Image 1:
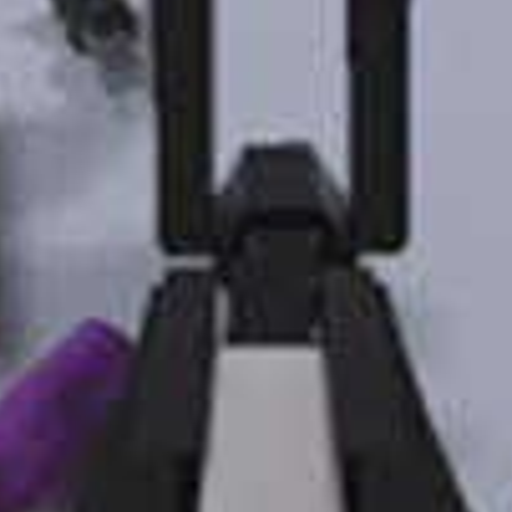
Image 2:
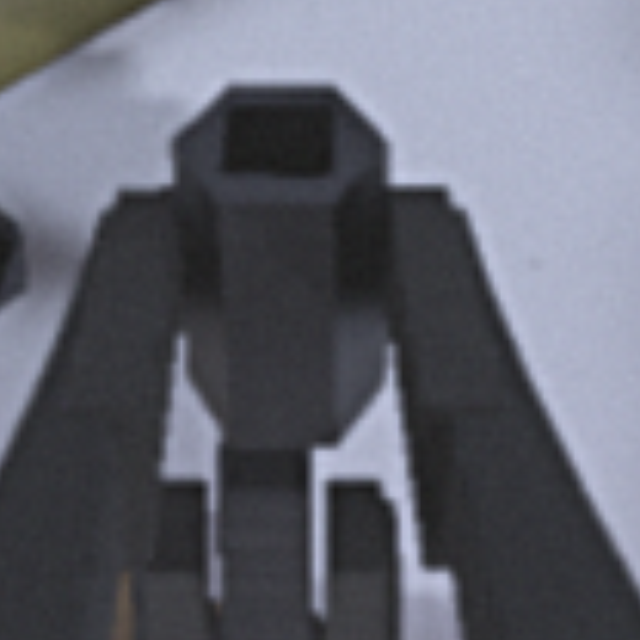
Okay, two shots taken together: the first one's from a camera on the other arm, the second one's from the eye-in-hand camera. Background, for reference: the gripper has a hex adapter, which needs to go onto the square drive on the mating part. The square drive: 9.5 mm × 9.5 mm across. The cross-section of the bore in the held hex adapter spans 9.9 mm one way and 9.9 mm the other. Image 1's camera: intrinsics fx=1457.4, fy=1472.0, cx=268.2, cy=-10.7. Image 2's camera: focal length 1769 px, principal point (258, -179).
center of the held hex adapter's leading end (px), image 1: (286, 270)
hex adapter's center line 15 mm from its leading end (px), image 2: (283, 260)
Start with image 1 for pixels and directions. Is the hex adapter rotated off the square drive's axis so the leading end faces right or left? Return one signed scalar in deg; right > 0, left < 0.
+1.2
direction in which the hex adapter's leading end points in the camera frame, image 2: [0.03, 0.89, 0.46]
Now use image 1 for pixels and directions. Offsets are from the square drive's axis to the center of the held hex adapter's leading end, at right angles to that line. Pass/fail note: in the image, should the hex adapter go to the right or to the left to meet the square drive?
To the left
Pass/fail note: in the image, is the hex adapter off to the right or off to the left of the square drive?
Off to the right
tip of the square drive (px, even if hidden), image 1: (269, 295)
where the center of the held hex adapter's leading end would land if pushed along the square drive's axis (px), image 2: (287, 453)
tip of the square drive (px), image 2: (265, 457)
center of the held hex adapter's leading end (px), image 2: (287, 383)
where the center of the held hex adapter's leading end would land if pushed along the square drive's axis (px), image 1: (287, 298)
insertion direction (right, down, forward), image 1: [0.00, 0.17, -0.99]
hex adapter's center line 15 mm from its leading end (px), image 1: (282, 230)
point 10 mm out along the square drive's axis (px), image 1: (268, 264)
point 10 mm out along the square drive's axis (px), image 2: (264, 380)
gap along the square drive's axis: 9.3 mm
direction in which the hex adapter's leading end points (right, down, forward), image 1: [0.02, 0.17, -0.99]
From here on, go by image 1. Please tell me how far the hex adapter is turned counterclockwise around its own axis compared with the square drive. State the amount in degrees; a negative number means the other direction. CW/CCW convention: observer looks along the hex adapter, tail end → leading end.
-2.2
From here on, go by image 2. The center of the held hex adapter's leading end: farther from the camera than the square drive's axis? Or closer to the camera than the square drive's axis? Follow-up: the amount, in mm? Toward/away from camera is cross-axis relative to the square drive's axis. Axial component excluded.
0.4 mm farther
